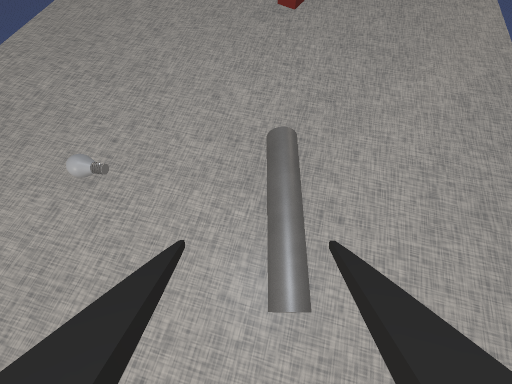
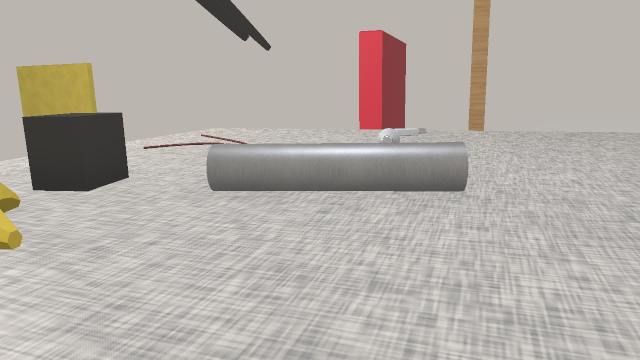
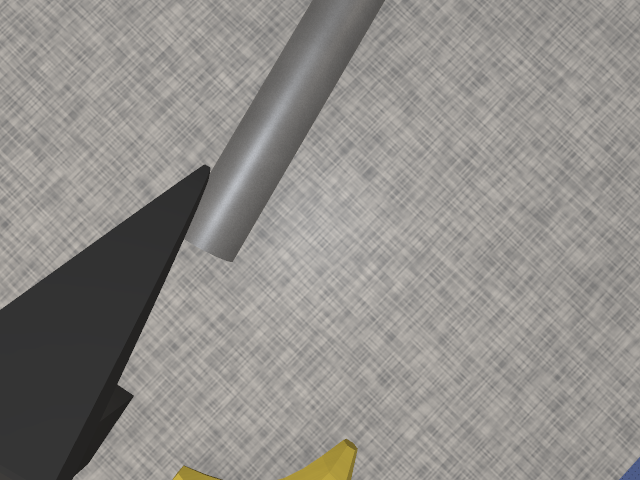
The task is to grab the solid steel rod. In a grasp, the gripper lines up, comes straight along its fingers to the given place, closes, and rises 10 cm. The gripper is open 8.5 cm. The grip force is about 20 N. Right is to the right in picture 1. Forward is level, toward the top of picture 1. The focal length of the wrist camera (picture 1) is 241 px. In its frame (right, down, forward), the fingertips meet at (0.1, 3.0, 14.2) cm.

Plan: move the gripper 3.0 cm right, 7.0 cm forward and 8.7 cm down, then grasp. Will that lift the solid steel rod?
No

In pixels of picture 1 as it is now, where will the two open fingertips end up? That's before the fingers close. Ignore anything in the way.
(244, 199) and (326, 199)

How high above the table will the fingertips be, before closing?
3.0 cm
